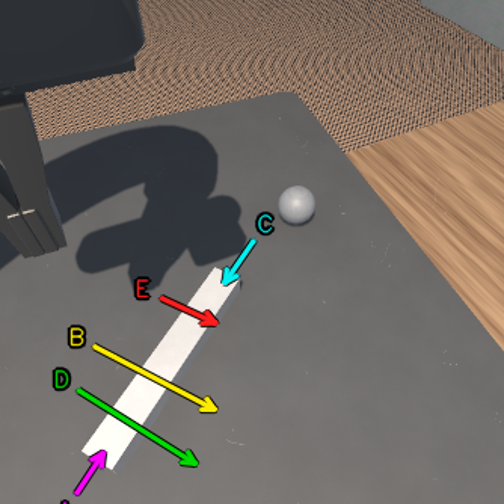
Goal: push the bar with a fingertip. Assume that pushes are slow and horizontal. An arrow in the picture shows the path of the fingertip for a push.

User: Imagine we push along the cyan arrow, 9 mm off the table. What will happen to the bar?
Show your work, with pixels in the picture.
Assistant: The push goes from (253, 241) to (224, 282).
In the picture, it goes mostly down.
The center of mass is at (172, 358).
The push's line passes through the center of mass.
Pushing down, through the center of mass, slides it with almost no turn.
Answer: It slides along with almost no turn.
